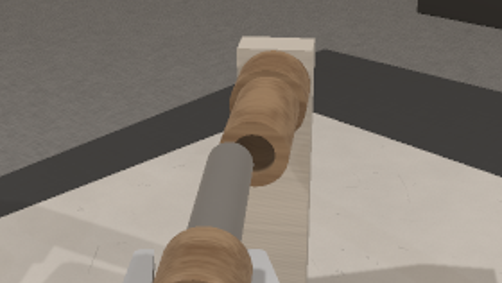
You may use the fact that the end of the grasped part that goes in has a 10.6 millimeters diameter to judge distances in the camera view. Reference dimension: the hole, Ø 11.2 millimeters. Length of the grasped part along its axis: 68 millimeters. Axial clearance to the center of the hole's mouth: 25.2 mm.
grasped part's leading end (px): (230, 163)
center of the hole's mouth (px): (253, 154)
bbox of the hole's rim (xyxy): [231, 134, 274, 174]
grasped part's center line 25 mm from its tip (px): (219, 209)
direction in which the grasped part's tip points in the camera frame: [0.13, -0.35, 0.93]
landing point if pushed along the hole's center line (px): (244, 121)
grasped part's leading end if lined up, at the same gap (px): (239, 199)
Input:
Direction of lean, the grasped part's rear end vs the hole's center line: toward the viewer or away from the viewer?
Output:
toward
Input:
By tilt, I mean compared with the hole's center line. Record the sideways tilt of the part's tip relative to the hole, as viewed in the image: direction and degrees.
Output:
Left, 3°
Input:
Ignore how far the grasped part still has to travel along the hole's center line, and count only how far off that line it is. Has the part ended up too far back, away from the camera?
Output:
No
